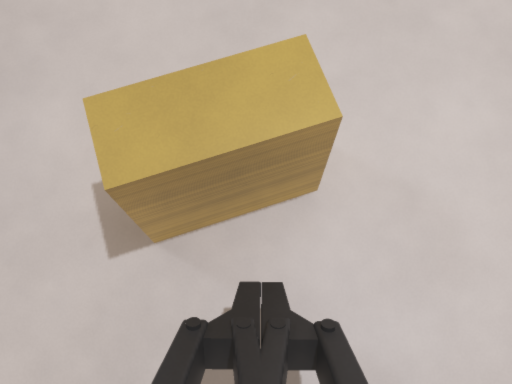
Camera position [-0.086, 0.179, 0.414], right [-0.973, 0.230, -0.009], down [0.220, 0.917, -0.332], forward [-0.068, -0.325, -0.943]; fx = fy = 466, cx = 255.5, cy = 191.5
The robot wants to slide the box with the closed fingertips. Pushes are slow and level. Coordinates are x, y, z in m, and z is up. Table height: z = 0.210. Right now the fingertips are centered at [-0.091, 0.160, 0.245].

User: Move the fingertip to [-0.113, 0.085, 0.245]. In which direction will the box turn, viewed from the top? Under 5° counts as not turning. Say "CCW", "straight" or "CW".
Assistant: CCW
